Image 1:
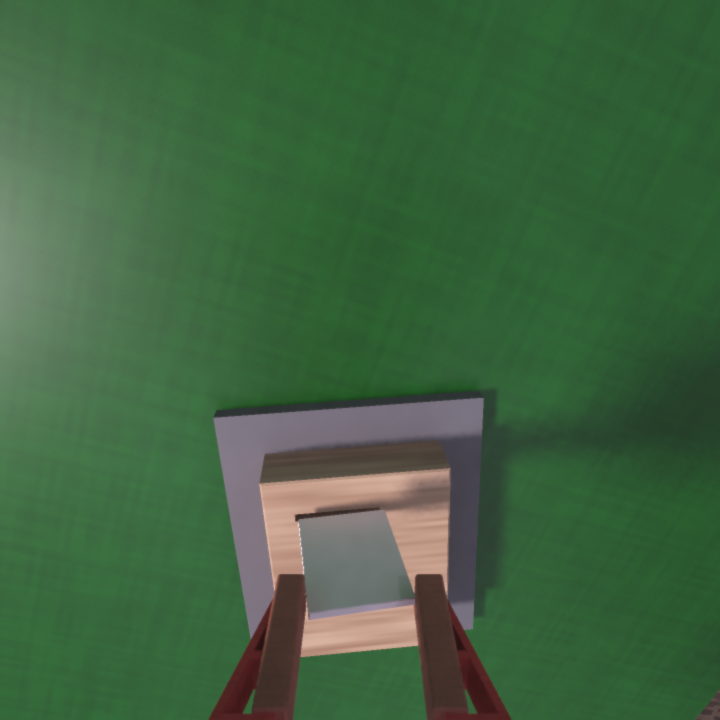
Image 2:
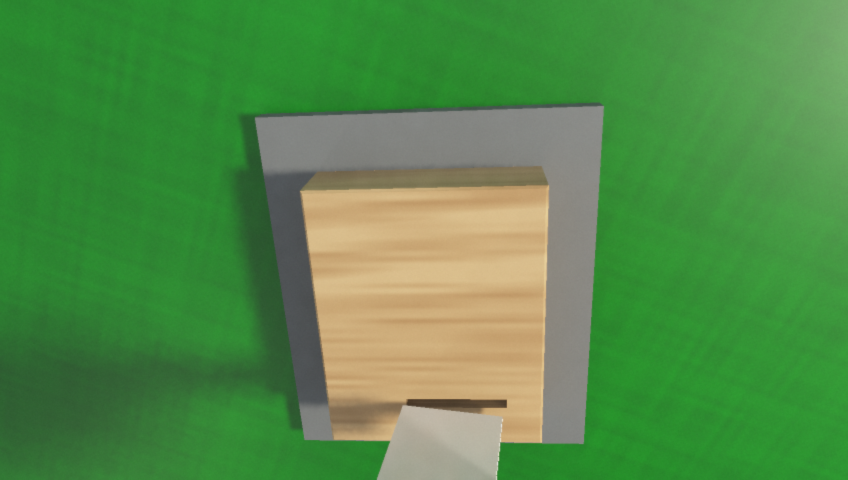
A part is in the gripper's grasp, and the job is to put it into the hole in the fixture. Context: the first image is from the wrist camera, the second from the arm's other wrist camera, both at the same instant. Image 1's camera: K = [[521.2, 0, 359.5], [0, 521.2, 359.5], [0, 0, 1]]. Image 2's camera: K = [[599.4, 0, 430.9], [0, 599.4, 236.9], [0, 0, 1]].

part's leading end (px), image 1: (342, 517)
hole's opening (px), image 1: (338, 514)
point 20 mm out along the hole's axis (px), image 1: (341, 566)
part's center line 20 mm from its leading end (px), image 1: (354, 569)
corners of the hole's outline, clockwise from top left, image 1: (294, 514), (381, 507), (381, 514), (295, 521)
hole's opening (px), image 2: (456, 403)
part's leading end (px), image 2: (452, 413)
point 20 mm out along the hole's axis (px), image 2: (453, 462)
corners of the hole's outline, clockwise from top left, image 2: (406, 398), (507, 399), (507, 408), (406, 407)
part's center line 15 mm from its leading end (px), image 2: (442, 458)
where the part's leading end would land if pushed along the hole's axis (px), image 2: (452, 407)
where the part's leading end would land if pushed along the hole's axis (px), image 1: (341, 511)
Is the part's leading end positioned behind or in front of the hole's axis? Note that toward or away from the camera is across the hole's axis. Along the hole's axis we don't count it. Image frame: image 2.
behind
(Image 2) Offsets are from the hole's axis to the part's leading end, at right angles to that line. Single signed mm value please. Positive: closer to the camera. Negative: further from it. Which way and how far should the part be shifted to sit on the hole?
1
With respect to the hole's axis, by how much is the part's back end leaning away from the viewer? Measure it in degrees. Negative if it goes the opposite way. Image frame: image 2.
0
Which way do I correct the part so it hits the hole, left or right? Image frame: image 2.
right
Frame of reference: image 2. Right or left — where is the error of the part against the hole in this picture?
Left
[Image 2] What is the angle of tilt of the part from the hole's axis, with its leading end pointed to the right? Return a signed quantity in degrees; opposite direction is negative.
6
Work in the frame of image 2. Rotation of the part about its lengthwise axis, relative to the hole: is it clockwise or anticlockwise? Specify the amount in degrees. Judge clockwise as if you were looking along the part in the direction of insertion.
3° clockwise
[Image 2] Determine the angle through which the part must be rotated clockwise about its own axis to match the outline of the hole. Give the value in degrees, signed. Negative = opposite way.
-3
